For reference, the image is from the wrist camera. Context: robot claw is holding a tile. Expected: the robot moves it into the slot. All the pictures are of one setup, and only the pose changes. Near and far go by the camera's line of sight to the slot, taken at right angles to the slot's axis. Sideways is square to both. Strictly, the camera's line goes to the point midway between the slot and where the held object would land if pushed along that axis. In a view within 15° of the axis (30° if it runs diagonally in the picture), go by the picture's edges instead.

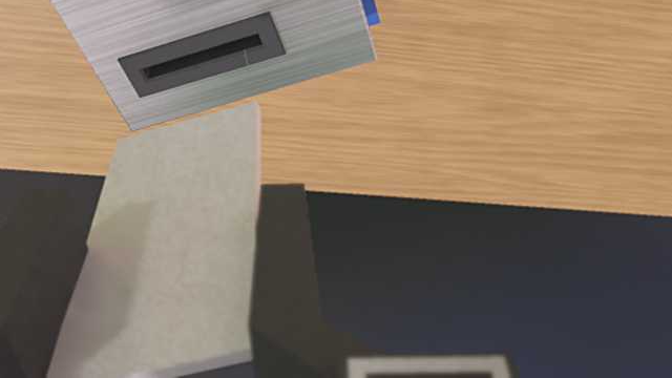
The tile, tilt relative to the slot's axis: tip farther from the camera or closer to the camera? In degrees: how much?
0°

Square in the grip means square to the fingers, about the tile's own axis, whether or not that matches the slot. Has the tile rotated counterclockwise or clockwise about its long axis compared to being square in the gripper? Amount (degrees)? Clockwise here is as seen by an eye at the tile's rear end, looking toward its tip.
Counterclockwise, 15°

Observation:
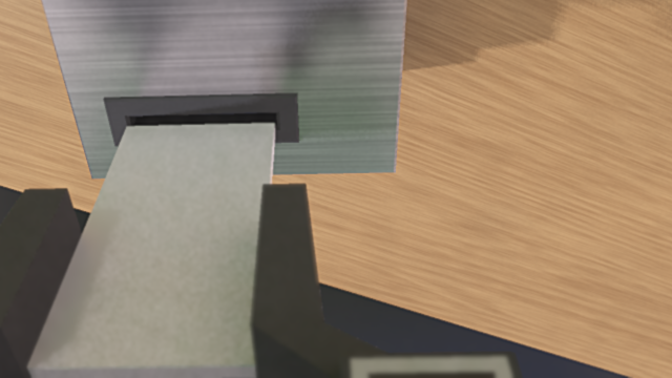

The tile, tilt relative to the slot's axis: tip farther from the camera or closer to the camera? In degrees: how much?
0°

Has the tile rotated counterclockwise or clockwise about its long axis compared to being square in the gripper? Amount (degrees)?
0°

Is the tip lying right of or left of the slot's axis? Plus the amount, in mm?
0 mm

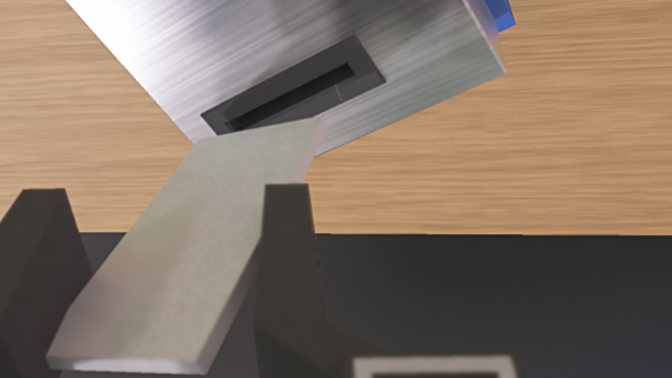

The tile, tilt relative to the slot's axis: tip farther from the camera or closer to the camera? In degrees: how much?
Closer, 3°

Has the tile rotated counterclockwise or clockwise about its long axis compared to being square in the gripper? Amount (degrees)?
Counterclockwise, 22°

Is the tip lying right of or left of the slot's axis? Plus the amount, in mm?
Left, 3 mm

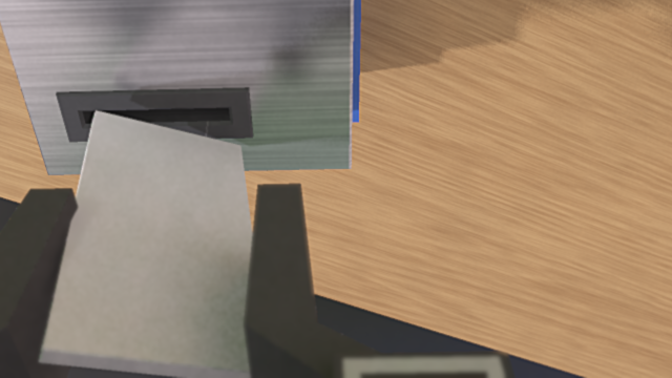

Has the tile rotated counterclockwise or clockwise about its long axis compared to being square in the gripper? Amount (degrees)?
Clockwise, 25°

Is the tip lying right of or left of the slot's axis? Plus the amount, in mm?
Right, 3 mm

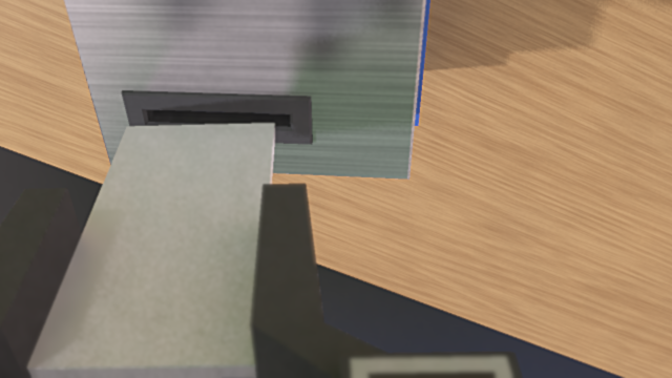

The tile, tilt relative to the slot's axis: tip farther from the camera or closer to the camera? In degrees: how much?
Farther, 4°

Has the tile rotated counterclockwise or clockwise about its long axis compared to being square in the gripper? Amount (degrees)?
0°

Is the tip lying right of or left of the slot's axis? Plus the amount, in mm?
Left, 2 mm

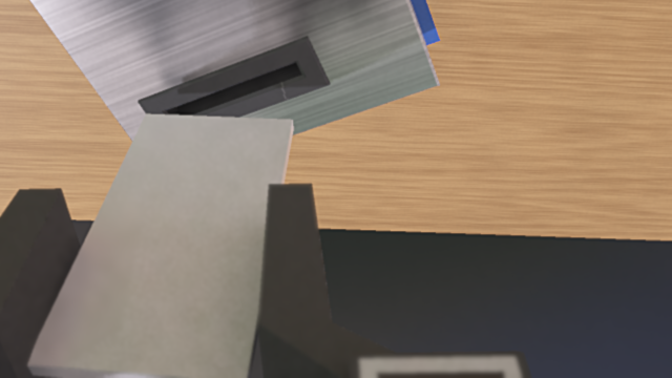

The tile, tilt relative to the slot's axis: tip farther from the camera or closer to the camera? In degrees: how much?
Closer, 5°

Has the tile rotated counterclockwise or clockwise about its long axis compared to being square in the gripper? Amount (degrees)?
0°

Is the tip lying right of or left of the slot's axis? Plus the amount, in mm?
Left, 2 mm

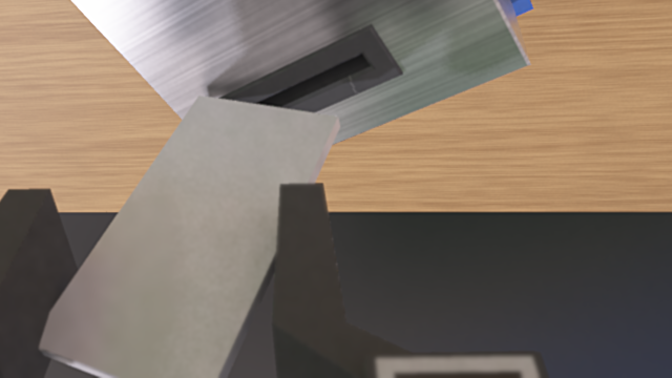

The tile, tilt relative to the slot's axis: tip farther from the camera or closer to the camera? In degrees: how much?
Closer, 12°

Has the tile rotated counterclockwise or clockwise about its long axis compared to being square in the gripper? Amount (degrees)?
Counterclockwise, 9°

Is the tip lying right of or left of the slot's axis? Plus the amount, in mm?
Left, 5 mm

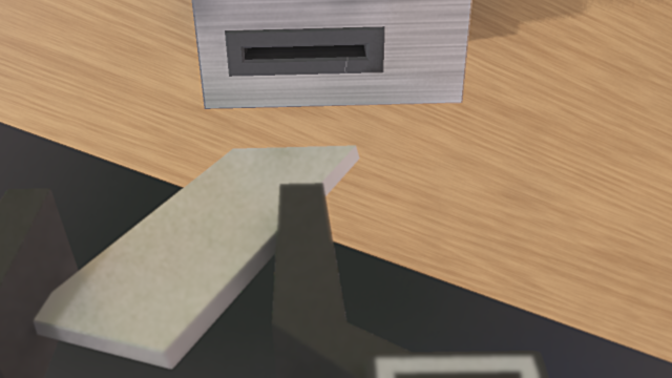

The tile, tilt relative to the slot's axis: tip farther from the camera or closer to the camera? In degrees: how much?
Closer, 1°

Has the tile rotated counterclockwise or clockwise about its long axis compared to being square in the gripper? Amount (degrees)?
Counterclockwise, 16°

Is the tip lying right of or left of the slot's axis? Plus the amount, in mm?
Left, 2 mm
